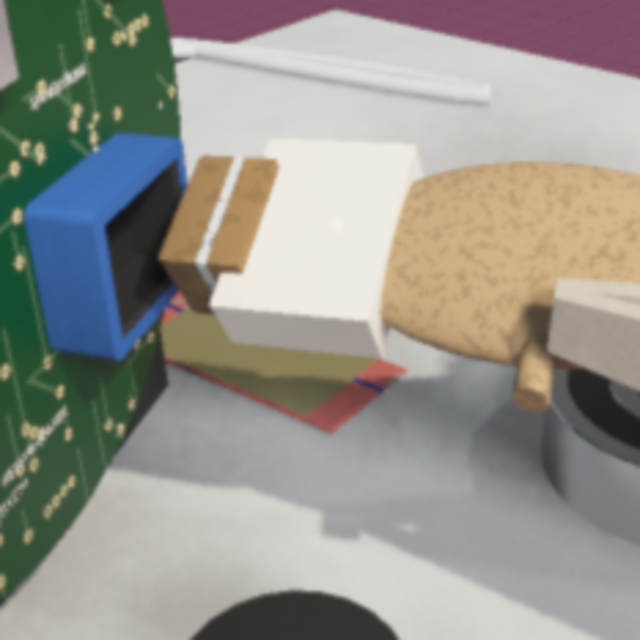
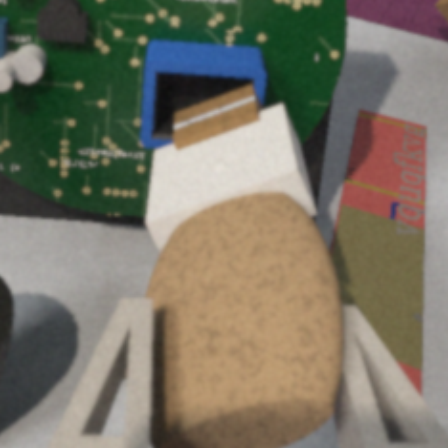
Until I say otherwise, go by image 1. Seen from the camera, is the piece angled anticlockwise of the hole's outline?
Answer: Yes
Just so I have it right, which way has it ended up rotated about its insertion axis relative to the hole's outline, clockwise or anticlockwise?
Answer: Anticlockwise
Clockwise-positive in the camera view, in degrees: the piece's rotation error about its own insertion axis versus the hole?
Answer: -27°
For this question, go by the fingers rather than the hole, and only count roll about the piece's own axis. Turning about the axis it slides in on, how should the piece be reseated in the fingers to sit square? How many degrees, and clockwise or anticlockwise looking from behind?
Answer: 27 degrees clockwise
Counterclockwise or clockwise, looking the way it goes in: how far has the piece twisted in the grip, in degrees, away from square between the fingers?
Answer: counterclockwise, 27 degrees
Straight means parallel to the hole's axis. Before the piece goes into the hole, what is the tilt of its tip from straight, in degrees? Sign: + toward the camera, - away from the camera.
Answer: -2°
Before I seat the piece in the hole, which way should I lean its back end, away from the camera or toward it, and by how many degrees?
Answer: Away from the camera, by 2 degrees.
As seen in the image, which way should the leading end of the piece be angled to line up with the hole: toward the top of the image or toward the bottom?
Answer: top
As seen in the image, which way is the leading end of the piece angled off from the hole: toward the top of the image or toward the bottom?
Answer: bottom
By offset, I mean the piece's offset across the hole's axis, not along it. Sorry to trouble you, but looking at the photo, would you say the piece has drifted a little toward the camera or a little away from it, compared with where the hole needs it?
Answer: away
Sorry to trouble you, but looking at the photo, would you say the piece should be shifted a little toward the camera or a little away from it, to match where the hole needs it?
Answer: toward
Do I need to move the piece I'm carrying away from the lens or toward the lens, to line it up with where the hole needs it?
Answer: I need to move it toward the lens.
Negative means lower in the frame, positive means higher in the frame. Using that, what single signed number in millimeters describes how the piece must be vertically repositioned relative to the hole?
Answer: -2.3 mm
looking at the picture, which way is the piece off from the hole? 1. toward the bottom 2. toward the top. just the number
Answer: 2
